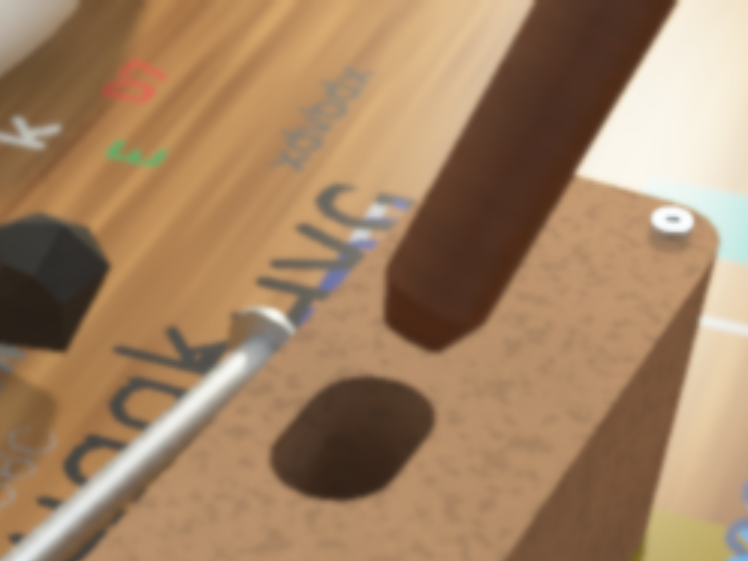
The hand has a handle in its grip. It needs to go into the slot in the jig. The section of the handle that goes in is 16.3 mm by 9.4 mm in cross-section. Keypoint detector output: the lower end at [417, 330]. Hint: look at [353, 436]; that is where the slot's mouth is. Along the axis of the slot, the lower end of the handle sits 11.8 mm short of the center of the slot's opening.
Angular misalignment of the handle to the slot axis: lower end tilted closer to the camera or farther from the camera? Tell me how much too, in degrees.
19° closer
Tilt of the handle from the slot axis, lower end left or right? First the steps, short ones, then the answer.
Lower end at [417, 330]
20 mm back along its center line: [546, 106]
If it were straight, that would be at [441, 106]
The difference has a component of 109.4 px right
At about 13.28 px/mm, that's 109.4 / 13.28 = 8.2 mm
Its upper end leans asin(8.2 / 20) = 24° that way, so its lower end points left
=> Left
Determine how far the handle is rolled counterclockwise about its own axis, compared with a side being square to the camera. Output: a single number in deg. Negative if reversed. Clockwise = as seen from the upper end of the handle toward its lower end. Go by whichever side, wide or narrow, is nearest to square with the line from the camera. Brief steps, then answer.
Across its lower end, its midline runs from [388, 313] to [446, 347]
Square to the camera, that would run from [388, 313] to [446, 346]
So it's rolled about 2° clockwise
=> -2
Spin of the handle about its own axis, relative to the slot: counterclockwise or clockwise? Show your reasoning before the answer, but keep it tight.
Across its lower end, its midline runs from [388, 313] to [446, 347]
Matched to the slot, that would run from [389, 312] to [444, 348]
So it's rolled about 9° counterclockwise
=> Counterclockwise
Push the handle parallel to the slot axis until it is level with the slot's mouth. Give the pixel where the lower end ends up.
[405, 440]
